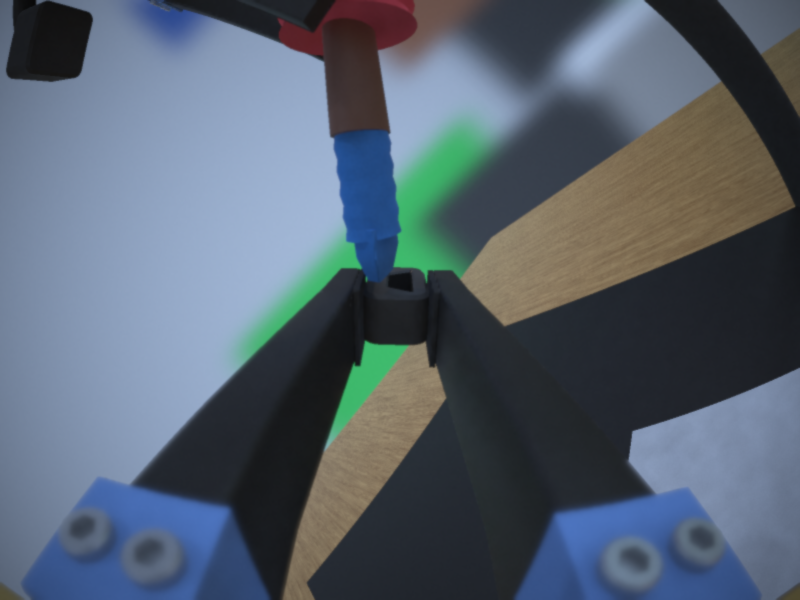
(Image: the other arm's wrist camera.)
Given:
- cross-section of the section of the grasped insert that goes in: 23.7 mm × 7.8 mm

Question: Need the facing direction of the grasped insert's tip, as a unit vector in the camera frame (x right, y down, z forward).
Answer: [0.11, 0.94, 0.32]
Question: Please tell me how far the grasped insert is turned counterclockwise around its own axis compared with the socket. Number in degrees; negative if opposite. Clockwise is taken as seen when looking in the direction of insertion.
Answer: -14
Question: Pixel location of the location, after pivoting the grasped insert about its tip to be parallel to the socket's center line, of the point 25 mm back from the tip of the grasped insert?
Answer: (380, 191)
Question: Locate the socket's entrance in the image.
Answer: (400, 279)
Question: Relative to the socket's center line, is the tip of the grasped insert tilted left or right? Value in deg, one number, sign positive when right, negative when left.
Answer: 8
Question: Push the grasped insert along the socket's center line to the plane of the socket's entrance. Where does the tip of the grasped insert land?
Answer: (379, 290)
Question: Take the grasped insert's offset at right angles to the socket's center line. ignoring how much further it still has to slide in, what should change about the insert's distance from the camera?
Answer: make it farther
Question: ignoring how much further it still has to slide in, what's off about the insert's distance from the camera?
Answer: it's too close
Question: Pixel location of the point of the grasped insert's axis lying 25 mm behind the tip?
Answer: (368, 192)
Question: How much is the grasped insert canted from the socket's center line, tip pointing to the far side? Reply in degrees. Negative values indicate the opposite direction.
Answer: -1
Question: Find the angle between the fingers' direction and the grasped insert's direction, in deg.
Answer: 51
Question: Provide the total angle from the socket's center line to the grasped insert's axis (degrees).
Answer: 8
